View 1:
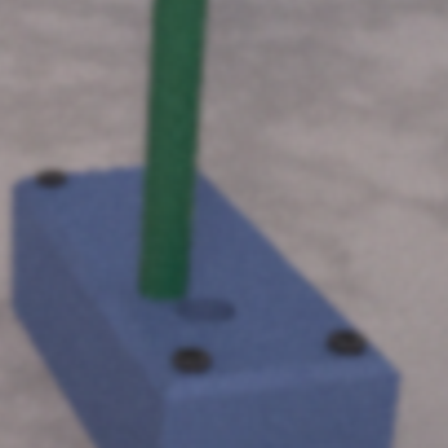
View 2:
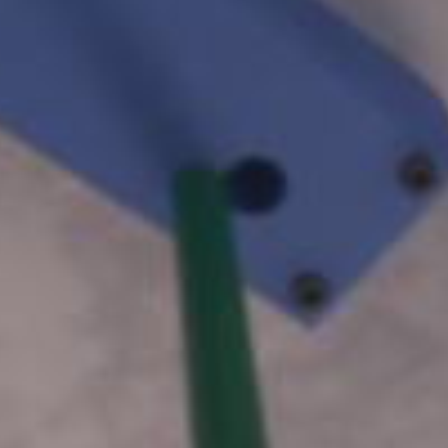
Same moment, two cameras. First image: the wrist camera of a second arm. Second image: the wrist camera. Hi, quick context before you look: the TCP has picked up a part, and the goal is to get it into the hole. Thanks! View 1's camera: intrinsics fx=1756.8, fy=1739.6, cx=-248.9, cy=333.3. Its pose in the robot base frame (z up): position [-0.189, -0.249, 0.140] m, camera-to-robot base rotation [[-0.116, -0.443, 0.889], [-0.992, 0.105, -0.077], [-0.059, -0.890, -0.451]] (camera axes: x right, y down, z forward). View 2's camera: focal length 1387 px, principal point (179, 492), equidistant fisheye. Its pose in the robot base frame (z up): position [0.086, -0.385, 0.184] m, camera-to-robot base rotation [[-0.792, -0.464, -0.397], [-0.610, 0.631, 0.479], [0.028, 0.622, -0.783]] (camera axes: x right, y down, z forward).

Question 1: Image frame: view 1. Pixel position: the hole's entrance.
(205, 310)
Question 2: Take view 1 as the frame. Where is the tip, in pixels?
(162, 290)
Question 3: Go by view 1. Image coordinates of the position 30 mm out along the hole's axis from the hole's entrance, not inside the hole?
(217, 113)
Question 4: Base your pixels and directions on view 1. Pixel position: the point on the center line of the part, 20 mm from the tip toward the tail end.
(170, 164)
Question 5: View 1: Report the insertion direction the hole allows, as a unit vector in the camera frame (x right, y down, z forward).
[0.06, 0.89, 0.45]
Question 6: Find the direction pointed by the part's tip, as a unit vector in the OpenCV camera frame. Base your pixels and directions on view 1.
[0.06, 0.88, 0.47]
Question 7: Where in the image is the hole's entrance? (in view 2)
(254, 186)
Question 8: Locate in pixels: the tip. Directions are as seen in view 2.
(198, 189)
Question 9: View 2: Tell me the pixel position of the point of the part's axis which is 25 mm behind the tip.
(210, 290)
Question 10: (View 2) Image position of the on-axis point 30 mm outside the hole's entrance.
(275, 307)
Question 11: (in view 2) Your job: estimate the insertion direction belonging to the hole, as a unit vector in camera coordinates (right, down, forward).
[-0.03, -0.62, 0.78]
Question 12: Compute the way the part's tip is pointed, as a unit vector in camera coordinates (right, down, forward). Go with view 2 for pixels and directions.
[-0.04, -0.63, 0.78]
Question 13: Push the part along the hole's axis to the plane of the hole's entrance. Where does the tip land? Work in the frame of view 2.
(197, 186)
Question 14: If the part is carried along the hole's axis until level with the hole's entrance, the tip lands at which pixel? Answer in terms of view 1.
(162, 296)
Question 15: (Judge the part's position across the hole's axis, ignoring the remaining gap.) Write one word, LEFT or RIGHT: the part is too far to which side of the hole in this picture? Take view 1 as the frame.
LEFT
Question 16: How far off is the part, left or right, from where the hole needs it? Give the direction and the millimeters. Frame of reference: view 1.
6.1 mm left
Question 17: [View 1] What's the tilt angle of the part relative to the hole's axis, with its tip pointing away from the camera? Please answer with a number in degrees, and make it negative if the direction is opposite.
+1
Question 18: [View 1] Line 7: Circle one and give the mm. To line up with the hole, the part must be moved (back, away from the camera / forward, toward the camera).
Forward, toward the camera, 3.9 mm
